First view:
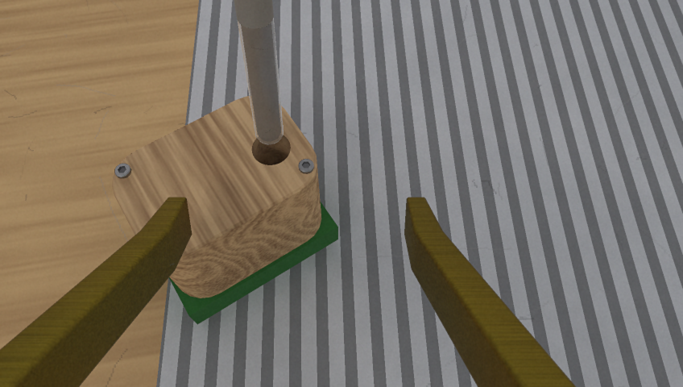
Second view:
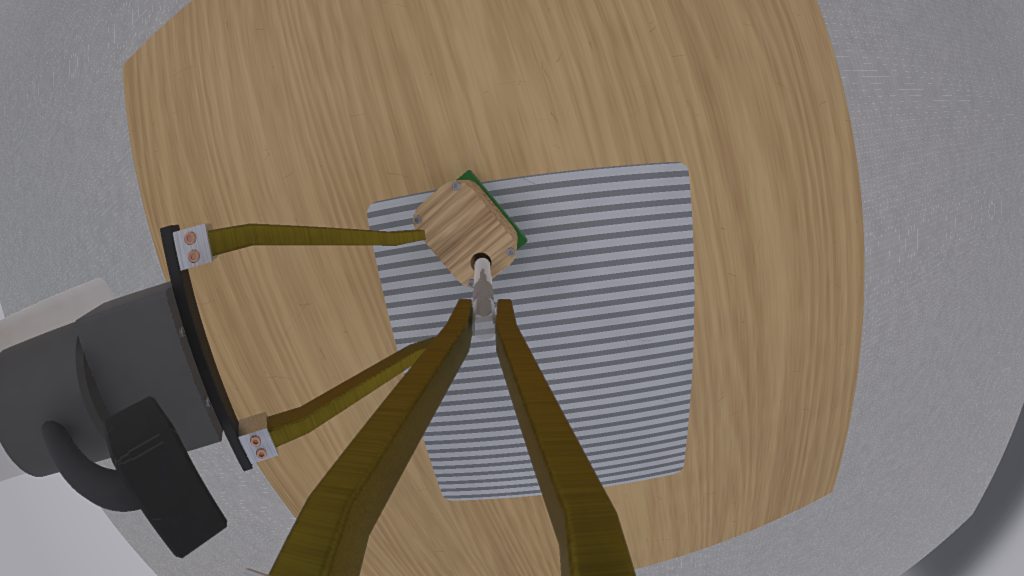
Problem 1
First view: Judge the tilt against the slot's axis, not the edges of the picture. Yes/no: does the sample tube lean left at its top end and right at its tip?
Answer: no
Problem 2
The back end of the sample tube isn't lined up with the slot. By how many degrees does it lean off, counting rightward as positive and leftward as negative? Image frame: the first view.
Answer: +3.3°
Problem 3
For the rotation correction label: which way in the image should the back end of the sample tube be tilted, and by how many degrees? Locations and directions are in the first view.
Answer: Left, 3.3°
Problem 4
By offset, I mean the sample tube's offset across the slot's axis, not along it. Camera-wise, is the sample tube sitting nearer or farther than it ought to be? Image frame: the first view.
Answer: farther
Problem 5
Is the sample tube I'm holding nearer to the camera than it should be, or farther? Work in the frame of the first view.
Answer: It's farther than it should be.
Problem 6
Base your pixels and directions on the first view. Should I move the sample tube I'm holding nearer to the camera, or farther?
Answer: I should move it nearer.
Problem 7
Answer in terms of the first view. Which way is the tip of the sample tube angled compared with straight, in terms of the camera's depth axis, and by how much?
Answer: Toward the camera, 5.2°
